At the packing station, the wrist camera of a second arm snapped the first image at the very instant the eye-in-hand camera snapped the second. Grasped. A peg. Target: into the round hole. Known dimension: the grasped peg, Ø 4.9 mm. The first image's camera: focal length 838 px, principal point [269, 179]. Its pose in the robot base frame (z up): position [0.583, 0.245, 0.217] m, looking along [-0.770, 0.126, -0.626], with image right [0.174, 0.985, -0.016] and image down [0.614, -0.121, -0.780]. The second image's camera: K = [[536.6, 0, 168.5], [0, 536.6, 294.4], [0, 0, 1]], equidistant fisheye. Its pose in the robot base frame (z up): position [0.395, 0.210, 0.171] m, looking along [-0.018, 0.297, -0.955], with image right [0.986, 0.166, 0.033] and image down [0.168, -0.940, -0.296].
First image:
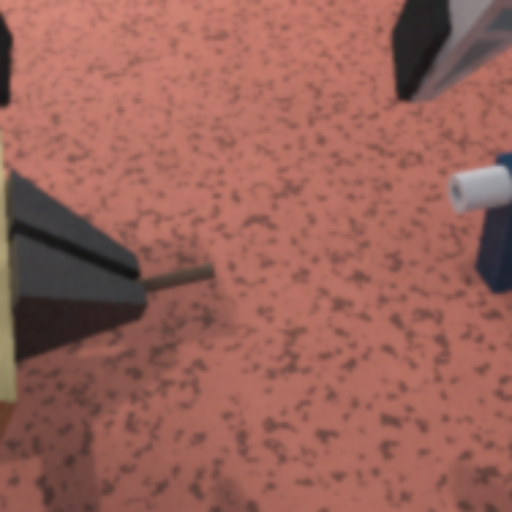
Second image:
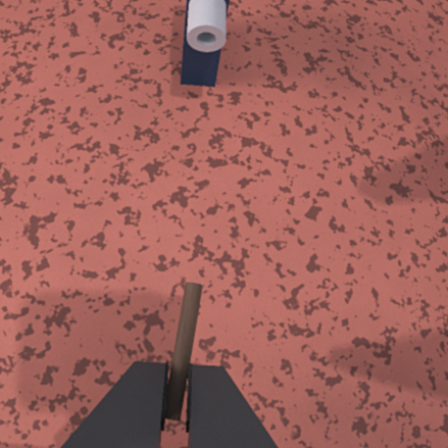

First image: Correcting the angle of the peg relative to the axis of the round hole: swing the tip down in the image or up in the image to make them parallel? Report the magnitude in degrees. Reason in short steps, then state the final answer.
Tip at [214, 270]
20 mm back along its center line: [150, 284]
If it were straight, that would be at [150, 283]
The difference has a component of 1.0 px down in the image
At about 3.3 px/mm, that's 1.0 / 3.3 = 0.3 mm
Its back end leans asin(0.3 / 20) = 1° that way, so its tip points up in the image
So: Down, 1°
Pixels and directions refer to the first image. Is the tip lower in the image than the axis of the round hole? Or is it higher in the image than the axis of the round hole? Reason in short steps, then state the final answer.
Tip at [214, 270], round hole at [456, 194]
Gap along the axis ≈ 80.0 mm
Pushed straight in, it lands at [452, 219]
Its miss has a component of 24.1 px down in the image
Scale that way ≈ 3.1 px/mm
Offset = 24.1 / 3.1 = 7.8 mm
So: Lower
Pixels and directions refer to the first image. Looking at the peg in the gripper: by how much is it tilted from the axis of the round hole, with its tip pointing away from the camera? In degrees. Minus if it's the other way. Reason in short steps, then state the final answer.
If it were straight, the peg would be seen about 83° from end-on
It's seen about 92° from end-on
Its back end leans 92 - 83 = 9° away from the camera, so its tip points towards the camera
So: -9
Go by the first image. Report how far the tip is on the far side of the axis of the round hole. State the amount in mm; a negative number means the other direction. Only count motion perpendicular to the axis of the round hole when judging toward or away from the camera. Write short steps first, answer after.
The first image: tip at [214, 270], round hole at [456, 194]
The second image: tip at [194, 284], round hole at [206, 38]
Let g be the gap along the axis, d the offset away from the first image's camera, and s the offset downward in the first image
s ≈ 7.8 mm
In the first image it looks 76.0 mm out along the axis: 0.91 g + 0.41 d - 0.01 s = 76.0
In the second image it looks -0.6 mm across the axis (right is positive): -0.76 d + 0.65 s = -0.6
Solving: g = 80.2 mm, d = 7.5 mm
So: +7.5
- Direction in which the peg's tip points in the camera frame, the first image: [0.98, -0.22, 0.05]
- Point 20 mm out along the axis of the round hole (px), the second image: [204, 84]
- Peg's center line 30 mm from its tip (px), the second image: [175, 394]
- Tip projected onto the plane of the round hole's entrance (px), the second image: [204, 60]
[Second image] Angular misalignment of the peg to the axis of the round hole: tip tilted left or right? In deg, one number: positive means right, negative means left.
+6
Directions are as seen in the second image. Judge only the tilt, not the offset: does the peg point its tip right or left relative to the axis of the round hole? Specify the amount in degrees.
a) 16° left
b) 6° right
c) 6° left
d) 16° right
b
